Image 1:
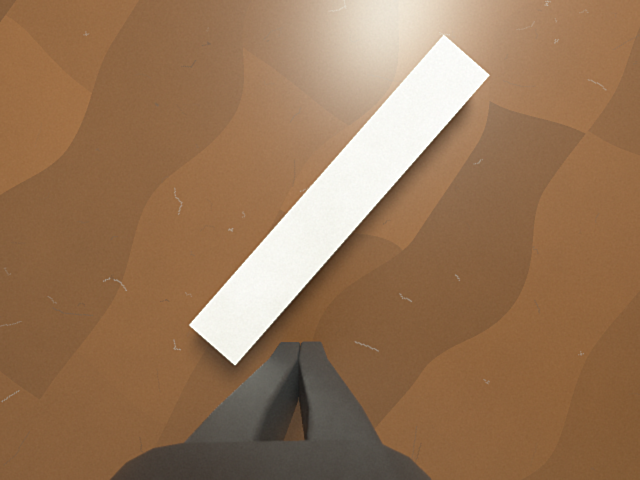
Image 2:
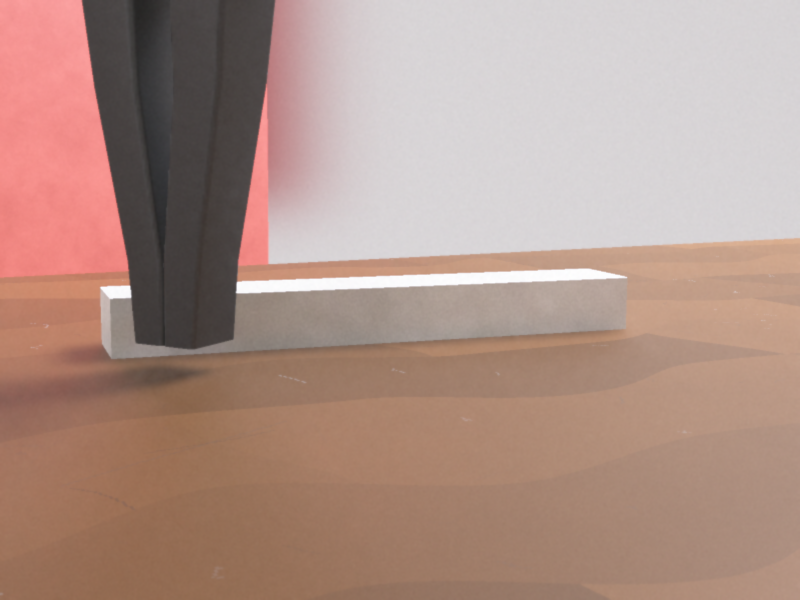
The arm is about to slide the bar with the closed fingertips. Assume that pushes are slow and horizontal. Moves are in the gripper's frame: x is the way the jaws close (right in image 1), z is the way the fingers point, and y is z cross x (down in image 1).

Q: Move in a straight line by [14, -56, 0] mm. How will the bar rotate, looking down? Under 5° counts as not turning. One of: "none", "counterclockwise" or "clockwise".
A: clockwise
